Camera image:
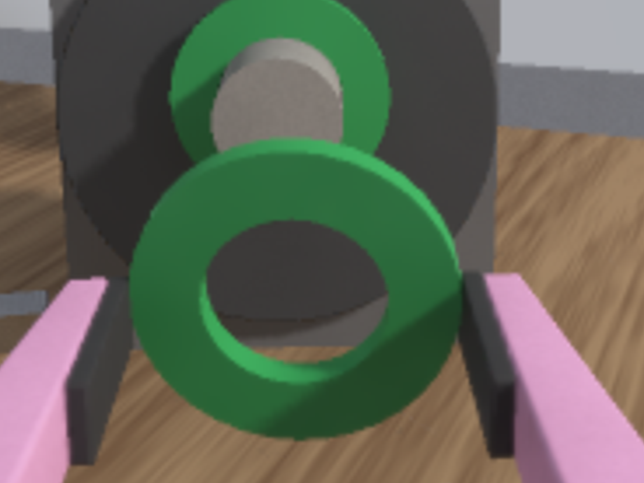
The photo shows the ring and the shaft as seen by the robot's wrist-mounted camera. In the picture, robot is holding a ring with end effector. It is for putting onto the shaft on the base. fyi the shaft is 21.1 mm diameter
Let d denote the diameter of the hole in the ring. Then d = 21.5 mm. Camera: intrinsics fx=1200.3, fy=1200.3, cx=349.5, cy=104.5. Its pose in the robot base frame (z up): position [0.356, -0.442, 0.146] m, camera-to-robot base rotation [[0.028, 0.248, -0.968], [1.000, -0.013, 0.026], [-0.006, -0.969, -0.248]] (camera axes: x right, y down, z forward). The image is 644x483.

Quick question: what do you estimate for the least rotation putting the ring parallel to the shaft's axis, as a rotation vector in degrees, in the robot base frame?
[0, -8, 4]
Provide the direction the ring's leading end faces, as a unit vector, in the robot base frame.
[-0.99, 0.07, 0.14]
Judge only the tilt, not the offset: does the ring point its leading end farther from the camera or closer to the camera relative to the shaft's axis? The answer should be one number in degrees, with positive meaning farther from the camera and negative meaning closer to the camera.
-8
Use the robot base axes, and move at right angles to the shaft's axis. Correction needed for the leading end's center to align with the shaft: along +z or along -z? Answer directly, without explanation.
+z
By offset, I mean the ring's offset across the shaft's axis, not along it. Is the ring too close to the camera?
No.
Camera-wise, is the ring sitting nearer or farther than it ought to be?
farther
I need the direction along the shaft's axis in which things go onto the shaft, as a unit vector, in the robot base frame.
[-1.00, 0.00, 0.00]
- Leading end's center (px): (297, 285)
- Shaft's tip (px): (277, 122)
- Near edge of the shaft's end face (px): (282, 58)
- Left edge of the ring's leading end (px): (136, 269)
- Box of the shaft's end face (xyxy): [211, 58, 343, 185]
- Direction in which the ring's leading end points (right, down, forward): [0.04, -0.38, 0.92]
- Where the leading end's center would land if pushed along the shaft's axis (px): (302, 151)
